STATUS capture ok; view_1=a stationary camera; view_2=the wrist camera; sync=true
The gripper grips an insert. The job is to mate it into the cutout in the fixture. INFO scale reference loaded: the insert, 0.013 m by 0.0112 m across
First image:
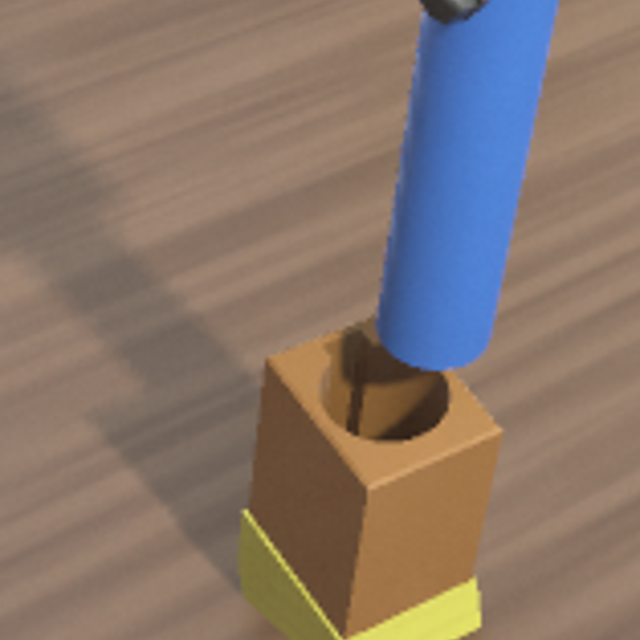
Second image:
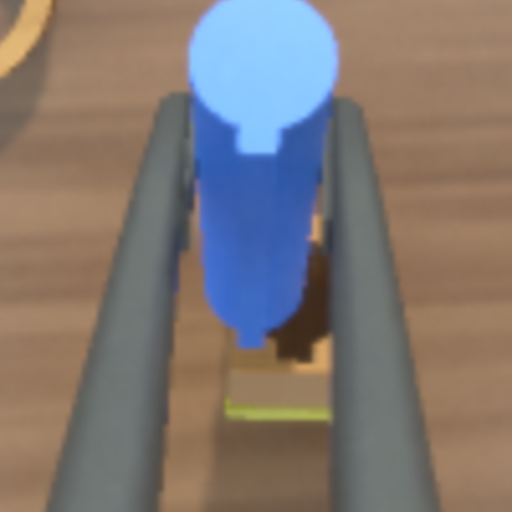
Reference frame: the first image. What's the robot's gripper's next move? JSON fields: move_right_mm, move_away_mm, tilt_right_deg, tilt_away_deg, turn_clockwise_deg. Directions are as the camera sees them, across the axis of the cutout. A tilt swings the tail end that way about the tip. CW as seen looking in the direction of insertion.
{"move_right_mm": -3.6, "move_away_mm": -3.6, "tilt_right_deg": 0, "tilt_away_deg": 0, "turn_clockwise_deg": -1}
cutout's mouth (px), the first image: (385, 392)
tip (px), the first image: (433, 326)
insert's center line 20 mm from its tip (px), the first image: (458, 185)
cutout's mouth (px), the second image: (297, 291)
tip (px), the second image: (254, 282)
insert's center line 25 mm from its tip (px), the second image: (256, 229)
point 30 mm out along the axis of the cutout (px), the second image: (304, 231)
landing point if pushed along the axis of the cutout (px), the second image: (254, 294)
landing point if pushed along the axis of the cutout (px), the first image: (426, 370)
